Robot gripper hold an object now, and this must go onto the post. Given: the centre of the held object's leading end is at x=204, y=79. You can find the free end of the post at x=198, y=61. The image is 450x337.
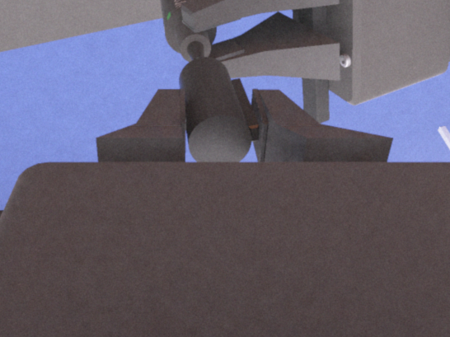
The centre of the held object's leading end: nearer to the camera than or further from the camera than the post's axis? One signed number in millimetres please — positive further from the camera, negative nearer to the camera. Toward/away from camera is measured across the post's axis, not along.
1
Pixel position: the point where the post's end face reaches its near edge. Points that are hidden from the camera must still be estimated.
x=197, y=56
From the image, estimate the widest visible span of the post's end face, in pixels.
11 px
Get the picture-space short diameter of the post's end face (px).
10 px
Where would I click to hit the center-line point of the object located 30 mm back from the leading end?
x=217, y=133
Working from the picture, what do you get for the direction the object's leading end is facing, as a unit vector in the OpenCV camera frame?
[-0.07, -0.48, 0.88]
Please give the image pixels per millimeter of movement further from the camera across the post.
2.8
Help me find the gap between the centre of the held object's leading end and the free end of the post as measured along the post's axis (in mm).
11 mm
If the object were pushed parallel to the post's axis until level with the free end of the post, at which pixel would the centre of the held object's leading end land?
x=199, y=64
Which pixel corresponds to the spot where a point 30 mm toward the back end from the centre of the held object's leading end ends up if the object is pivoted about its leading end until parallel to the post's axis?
x=218, y=133
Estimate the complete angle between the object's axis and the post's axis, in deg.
1°
